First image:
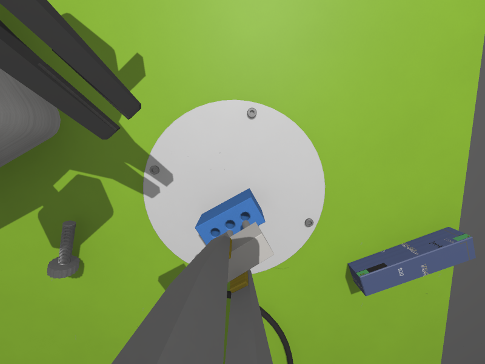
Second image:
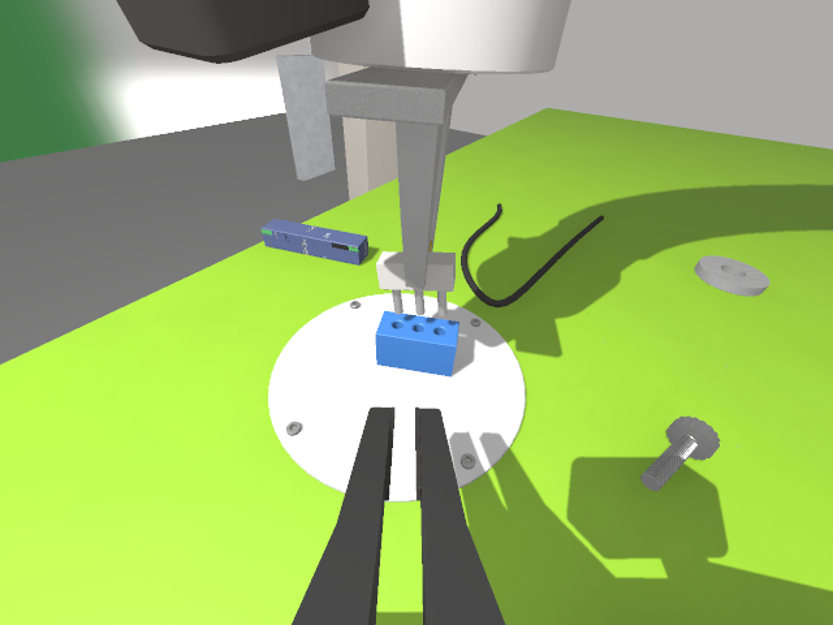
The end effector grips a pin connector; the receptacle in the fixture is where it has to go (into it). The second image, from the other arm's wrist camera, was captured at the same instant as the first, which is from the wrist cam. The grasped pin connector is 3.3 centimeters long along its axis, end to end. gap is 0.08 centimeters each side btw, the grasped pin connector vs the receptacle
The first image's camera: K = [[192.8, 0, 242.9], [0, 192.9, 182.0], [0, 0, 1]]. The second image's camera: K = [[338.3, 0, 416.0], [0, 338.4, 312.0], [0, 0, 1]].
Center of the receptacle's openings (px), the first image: (230, 225)
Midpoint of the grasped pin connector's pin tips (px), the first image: (229, 233)
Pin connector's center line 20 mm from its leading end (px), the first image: (232, 249)
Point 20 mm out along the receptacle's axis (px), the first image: (228, 239)
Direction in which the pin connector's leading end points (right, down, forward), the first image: [-0.15, -0.19, 0.97]
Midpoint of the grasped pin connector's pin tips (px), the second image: (420, 312)
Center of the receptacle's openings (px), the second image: (418, 327)
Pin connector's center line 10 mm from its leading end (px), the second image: (419, 297)
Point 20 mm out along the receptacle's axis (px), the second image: (420, 299)
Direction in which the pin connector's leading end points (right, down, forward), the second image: [0.07, 0.80, 0.60]
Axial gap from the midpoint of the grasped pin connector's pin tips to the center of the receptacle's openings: 10 mm
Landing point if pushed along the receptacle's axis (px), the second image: (419, 326)
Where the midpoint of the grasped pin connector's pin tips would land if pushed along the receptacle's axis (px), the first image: (230, 226)
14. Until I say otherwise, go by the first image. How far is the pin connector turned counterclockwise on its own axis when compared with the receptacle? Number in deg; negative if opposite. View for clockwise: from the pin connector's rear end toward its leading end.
0
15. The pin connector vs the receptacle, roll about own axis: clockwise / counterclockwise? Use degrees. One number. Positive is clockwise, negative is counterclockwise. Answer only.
0
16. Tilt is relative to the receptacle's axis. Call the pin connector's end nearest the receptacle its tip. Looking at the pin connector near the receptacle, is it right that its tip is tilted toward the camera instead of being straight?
No
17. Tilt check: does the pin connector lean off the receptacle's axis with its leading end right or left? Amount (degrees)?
Left, 7 degrees
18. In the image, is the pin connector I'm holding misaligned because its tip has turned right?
No
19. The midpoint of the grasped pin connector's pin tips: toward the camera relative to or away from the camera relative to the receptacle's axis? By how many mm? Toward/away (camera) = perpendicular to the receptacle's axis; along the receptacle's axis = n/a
Away, 1 mm
